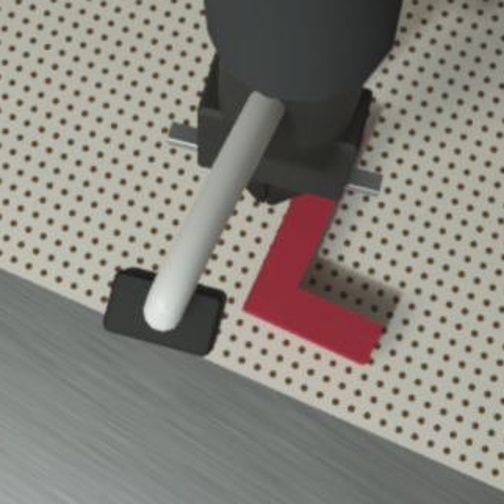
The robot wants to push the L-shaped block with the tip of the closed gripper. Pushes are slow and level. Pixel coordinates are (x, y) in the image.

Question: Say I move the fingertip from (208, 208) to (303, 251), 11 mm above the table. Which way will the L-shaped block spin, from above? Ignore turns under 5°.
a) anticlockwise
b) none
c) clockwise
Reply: b
